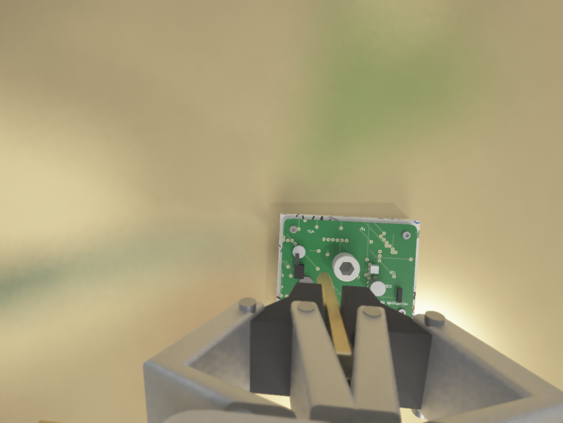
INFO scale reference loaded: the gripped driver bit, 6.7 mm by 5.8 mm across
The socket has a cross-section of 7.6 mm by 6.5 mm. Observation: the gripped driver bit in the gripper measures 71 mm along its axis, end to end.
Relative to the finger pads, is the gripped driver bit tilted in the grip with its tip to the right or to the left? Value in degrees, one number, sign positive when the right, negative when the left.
0
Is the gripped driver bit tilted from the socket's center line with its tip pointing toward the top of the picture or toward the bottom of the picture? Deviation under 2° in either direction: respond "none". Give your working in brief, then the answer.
Tip at [324, 278]
50 mm back along its center line: [333, 324]
If it were straight, that would be at [333, 324]
The difference has a component of 0.0 px toward the bottom of the picture
At about 3.5 px/mm, that's 0.0 / 3.5 = 0.0 mm
Its rear end leans asin(0.0 / 50) = 0° that way
=> none
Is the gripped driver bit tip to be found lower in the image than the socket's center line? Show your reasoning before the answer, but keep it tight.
Tip at [324, 278], socket at [346, 268]
Gap along the axis ≈ 14.0 mm
Pushed straight in, it lands at [322, 271]
Its miss has a component of 3.1 px toward the bottom of the picture
Scale that way ≈ 2.02 px/mm
Offset = 3.1 / 2.02 = 1.5 mm
=> Yes
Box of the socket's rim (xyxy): [339, 261, 354, 275]
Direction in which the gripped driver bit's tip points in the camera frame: [0.09, -0.04, 1.00]
